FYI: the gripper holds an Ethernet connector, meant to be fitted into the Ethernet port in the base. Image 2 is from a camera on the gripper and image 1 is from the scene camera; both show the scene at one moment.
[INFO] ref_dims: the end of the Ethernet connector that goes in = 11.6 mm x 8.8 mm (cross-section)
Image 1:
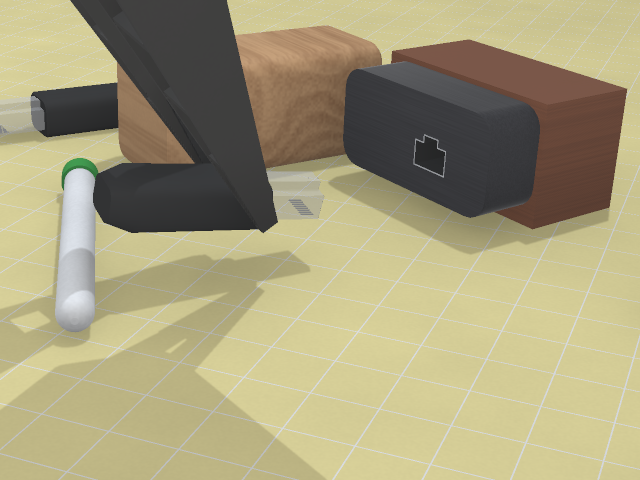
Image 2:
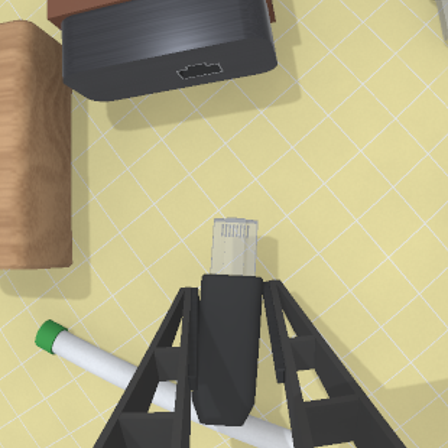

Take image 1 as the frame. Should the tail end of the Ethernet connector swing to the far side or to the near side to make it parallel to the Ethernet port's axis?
near side
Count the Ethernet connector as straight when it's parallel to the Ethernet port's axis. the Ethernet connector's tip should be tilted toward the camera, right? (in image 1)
no
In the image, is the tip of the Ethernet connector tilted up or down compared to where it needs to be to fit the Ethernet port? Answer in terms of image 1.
down
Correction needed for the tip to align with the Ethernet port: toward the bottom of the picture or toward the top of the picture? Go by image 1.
up
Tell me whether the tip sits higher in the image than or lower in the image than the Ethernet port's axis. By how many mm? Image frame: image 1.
2.9 mm lower
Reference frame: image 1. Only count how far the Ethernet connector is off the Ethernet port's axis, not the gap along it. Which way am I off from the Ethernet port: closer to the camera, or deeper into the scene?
Closer to the camera.
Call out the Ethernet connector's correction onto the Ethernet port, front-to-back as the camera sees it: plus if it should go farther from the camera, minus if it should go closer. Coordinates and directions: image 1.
+3.9 mm
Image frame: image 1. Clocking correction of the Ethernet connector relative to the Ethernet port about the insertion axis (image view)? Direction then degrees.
CCW 11 deg
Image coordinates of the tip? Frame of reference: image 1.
x=311, y=195
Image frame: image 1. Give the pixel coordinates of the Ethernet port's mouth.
x=429, y=157
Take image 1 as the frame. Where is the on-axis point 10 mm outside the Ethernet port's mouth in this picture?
x=401, y=163
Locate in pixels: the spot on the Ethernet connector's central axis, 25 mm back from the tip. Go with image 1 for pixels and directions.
x=220, y=196
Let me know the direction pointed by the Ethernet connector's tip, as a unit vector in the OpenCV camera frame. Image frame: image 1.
[0.87, -0.03, 0.49]
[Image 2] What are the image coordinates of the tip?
x=235, y=221
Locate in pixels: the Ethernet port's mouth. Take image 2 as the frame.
x=200, y=71
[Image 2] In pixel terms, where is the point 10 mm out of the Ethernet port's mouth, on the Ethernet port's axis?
x=203, y=104
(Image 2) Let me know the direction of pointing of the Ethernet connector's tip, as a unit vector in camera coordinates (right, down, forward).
[0.08, -0.92, 0.38]
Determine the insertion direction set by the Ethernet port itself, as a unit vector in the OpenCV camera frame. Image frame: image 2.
[-0.10, -0.95, 0.29]
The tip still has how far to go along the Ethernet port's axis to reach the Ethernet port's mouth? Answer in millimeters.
43.5 mm
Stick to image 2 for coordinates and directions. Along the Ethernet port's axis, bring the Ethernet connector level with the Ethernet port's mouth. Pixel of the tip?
x=216, y=69
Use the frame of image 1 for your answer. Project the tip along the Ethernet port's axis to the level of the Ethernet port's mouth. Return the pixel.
x=441, y=166
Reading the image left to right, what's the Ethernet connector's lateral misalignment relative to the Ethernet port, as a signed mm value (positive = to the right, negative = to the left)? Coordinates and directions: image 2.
+4.9 mm
